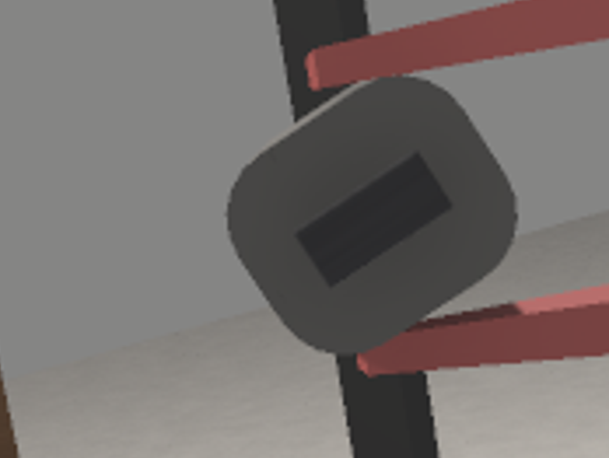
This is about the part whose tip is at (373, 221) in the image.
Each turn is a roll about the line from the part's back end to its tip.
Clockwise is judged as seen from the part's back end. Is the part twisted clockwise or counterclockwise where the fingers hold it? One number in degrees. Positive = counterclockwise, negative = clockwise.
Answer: -24
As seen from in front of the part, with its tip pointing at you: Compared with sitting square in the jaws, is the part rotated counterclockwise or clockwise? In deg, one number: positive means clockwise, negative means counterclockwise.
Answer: -24
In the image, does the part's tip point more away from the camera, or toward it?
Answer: toward
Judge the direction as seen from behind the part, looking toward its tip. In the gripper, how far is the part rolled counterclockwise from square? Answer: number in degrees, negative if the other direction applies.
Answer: -24
